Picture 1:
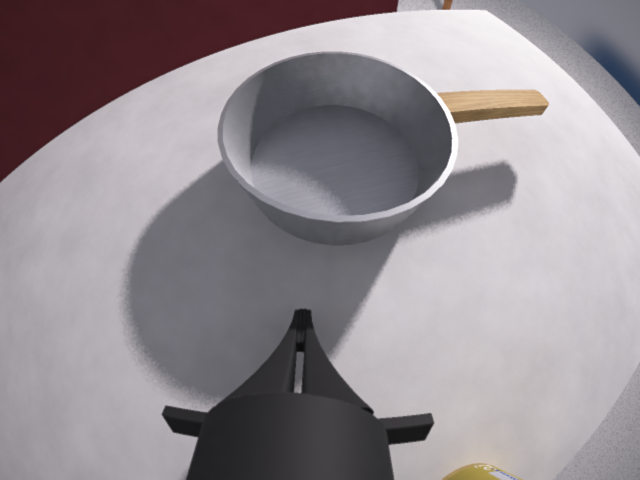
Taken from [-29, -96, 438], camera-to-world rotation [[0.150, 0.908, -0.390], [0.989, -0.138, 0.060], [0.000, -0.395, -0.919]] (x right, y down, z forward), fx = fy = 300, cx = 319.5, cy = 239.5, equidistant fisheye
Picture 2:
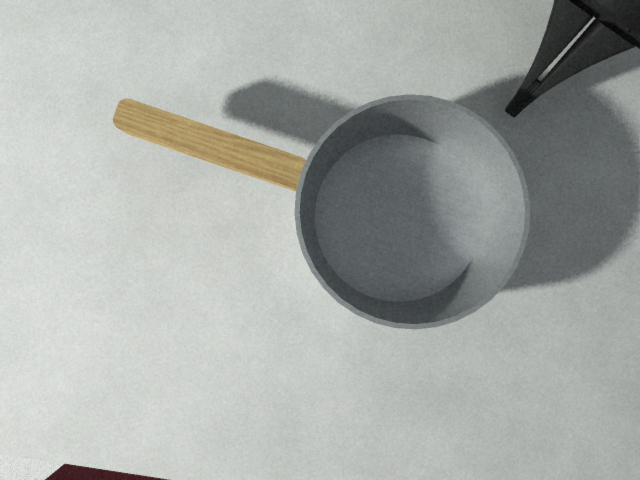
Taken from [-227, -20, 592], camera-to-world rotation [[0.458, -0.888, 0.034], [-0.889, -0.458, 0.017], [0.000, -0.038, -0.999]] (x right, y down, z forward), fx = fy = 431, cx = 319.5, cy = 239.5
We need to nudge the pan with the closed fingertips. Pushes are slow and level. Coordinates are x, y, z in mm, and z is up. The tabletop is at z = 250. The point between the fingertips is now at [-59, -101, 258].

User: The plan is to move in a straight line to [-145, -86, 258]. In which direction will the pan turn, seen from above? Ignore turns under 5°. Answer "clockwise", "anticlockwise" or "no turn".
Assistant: clockwise
